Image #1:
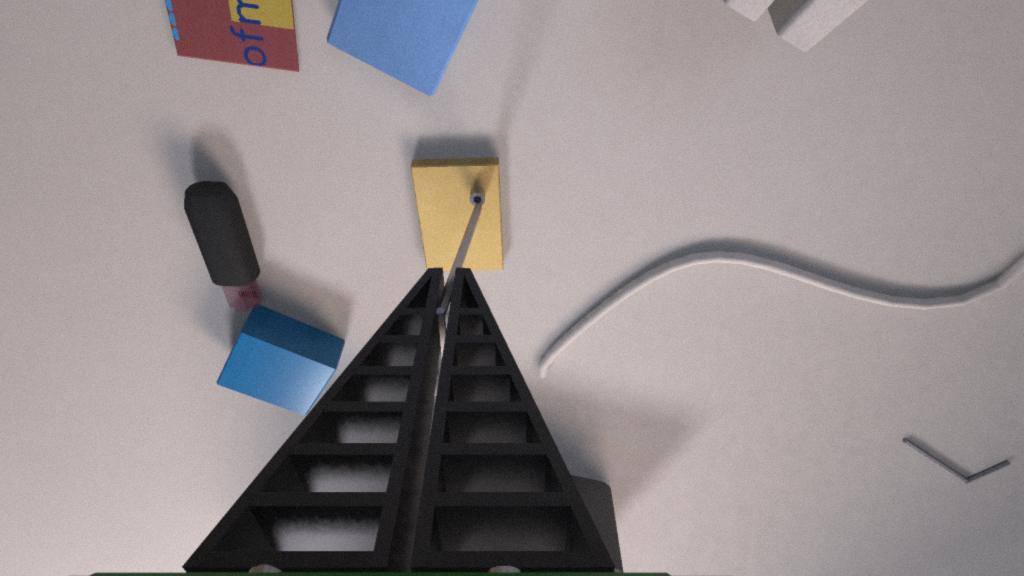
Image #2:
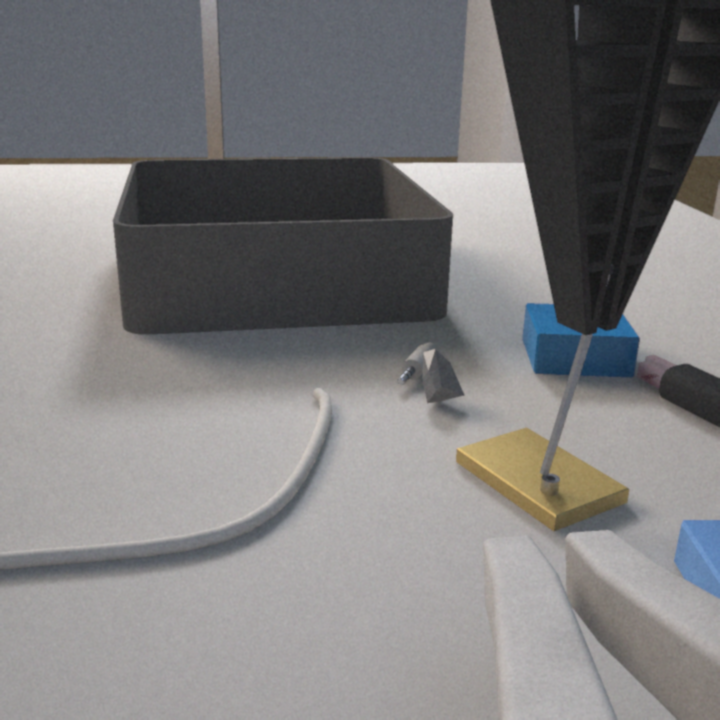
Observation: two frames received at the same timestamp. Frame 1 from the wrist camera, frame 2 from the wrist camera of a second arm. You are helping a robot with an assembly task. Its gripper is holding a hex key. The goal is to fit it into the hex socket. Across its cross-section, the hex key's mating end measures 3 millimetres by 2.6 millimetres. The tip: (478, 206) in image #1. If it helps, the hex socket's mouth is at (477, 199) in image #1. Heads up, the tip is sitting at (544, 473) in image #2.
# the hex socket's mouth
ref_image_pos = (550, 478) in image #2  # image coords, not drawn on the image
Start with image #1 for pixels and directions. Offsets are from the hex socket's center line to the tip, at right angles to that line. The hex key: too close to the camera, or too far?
Too far

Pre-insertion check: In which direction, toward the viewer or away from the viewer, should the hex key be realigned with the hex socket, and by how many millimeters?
Toward the viewer, 2.6 mm

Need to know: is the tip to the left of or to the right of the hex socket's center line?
Right

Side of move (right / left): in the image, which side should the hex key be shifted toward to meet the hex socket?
Left

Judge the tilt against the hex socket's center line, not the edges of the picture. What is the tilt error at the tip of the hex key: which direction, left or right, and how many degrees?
Right, 7°

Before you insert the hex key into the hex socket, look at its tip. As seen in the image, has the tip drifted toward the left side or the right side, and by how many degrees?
The right side, 7 degrees
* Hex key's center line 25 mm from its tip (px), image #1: (467, 237)

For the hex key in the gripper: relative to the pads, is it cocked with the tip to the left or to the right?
Right

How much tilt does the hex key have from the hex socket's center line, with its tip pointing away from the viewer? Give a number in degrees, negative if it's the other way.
+6

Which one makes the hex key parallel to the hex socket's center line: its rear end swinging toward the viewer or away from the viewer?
Away
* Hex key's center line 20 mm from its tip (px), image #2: (561, 419)
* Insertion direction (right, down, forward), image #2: [-0.02, 0.92, 0.39]
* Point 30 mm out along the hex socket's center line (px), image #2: (561, 391)
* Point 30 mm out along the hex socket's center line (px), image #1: (473, 246)
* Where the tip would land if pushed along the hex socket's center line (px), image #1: (478, 205)

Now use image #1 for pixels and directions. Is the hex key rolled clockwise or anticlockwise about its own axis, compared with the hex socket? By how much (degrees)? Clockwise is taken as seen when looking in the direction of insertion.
Can't tell exactly from this view: somewhere between 22° clockwise and 10° anticlockwise. A closer look or another angle would help.
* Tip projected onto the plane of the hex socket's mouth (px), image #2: (544, 474)

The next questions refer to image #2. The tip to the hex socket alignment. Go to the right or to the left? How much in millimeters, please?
2.2 mm right
